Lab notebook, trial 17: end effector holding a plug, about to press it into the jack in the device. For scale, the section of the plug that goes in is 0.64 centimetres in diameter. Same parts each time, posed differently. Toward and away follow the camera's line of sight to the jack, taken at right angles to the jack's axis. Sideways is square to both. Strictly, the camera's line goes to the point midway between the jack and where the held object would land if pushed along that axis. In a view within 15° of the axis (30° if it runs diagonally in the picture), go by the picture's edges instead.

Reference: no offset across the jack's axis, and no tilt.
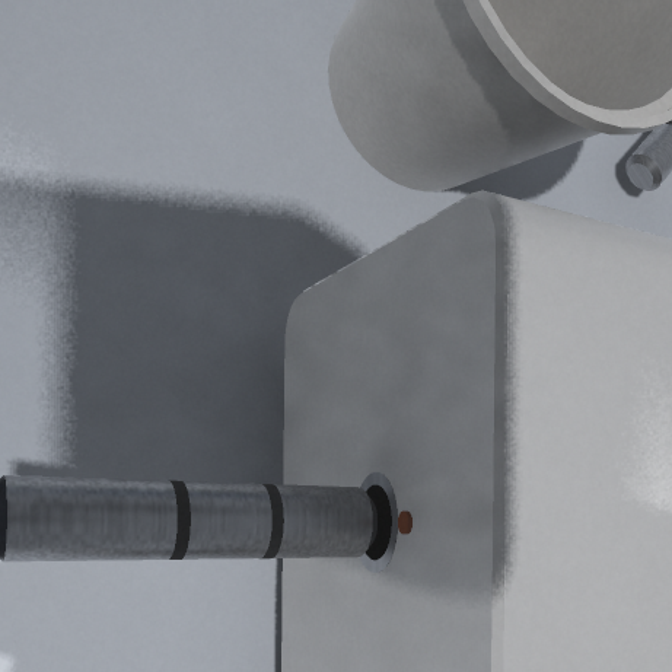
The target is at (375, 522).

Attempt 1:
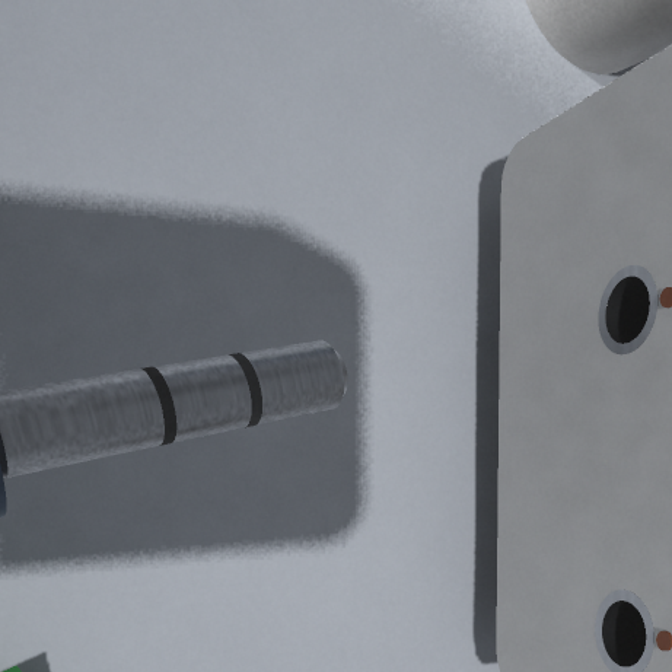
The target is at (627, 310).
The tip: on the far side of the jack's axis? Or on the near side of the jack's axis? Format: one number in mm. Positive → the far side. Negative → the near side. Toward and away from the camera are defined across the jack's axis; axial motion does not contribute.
5

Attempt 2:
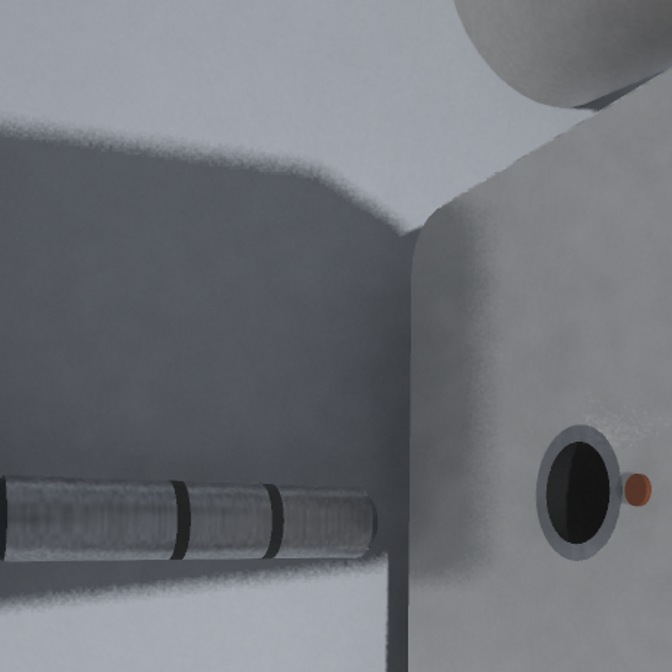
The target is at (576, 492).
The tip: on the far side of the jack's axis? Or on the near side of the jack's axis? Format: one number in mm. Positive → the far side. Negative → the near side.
27

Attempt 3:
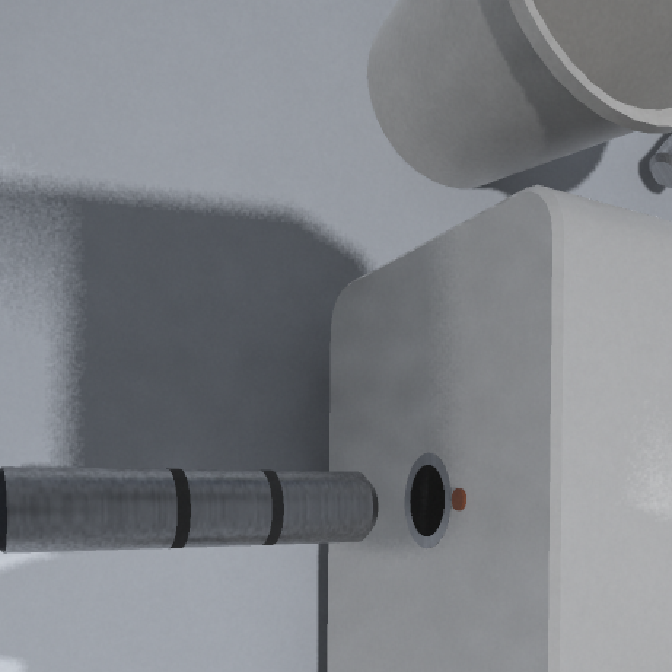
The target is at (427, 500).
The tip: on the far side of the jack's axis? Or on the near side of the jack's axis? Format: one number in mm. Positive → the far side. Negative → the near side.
-1

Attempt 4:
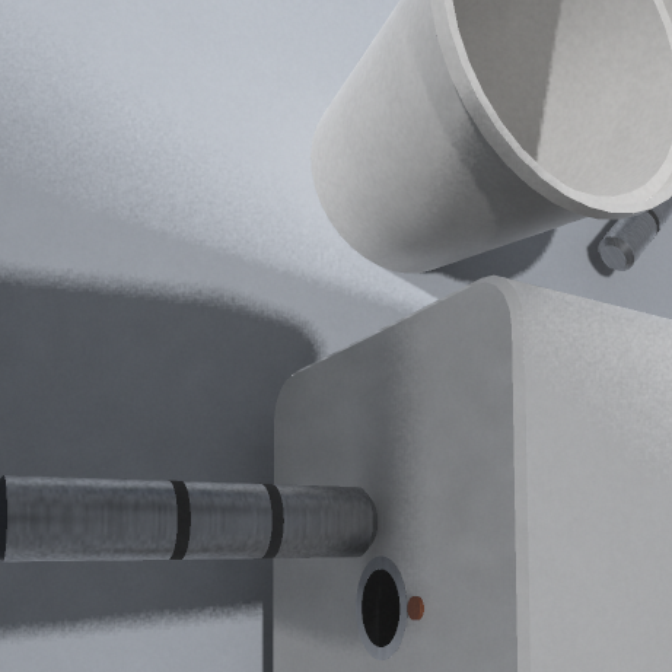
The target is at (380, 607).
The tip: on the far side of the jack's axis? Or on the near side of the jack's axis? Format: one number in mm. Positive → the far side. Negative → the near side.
2

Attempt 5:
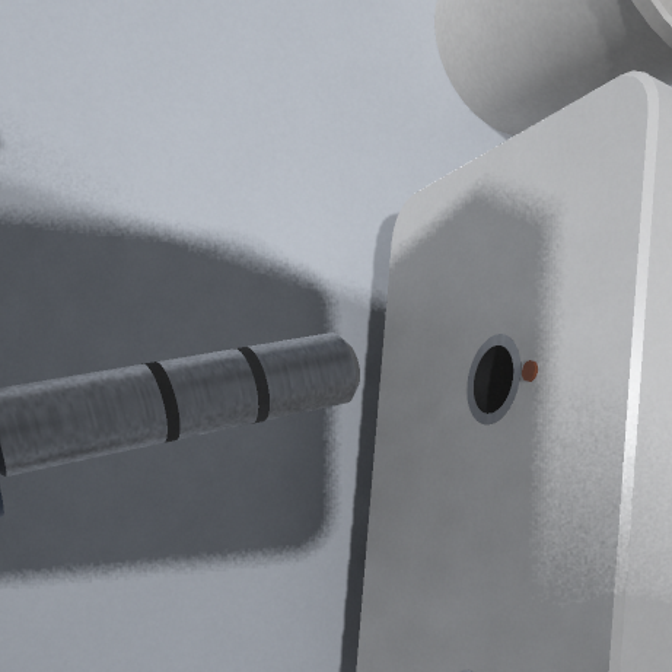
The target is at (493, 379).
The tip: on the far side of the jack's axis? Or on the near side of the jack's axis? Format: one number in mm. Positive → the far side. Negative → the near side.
-1

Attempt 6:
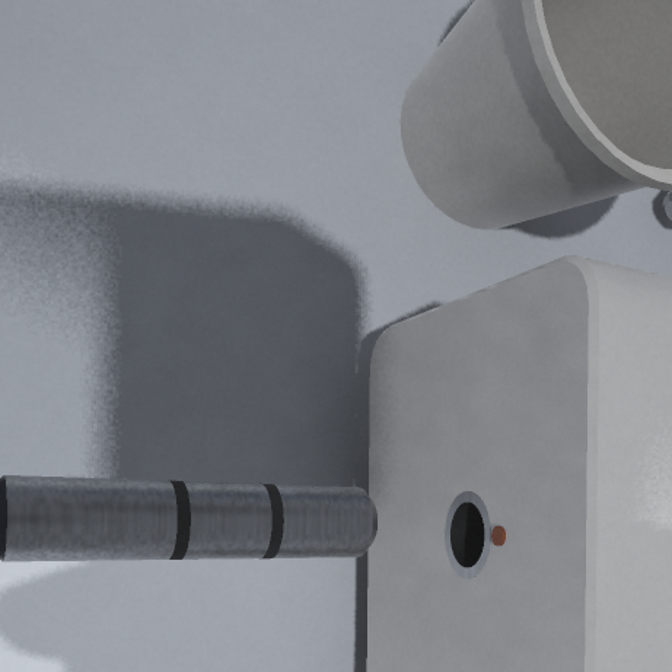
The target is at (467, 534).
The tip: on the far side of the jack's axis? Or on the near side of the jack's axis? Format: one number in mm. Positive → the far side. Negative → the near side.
-6

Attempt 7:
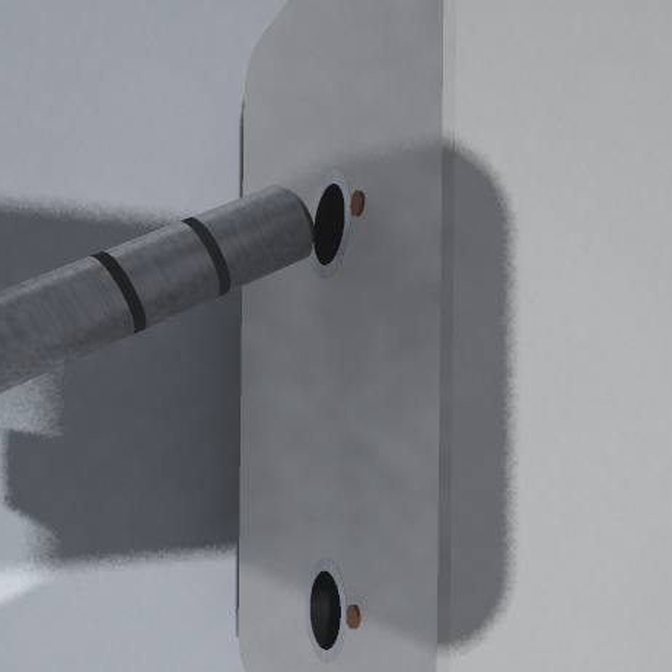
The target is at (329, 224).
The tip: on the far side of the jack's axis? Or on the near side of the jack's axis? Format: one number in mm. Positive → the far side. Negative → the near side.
0
